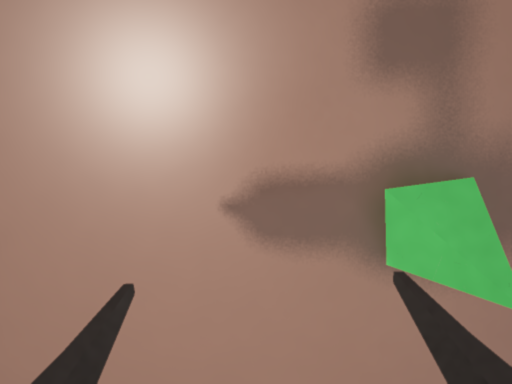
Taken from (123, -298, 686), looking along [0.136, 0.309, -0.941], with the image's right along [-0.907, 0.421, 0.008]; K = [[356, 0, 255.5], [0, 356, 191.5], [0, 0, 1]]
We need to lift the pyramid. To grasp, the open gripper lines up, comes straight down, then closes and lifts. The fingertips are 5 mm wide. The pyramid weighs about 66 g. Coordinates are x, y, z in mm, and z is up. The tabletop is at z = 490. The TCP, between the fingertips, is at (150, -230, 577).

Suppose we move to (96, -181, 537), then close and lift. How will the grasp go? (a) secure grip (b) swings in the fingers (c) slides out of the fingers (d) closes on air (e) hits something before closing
a
